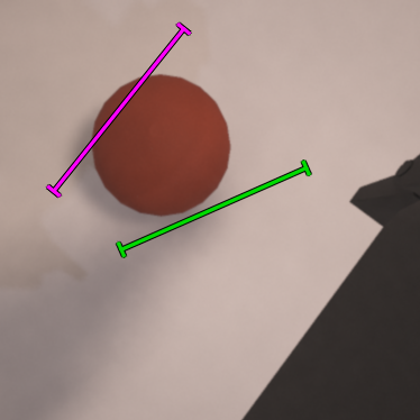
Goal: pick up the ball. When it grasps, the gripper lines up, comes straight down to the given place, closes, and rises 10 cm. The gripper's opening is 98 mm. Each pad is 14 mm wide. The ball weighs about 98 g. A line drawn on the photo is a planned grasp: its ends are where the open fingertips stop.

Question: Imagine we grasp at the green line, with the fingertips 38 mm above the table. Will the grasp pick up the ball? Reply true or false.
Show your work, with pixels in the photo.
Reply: Open fingertips: (121, 249) and (306, 167)
Way in: clear.
The fingers overlap it by 9 mm from their tips.
They only catch its edge, so the first finger pushes it aside.
Answer: false
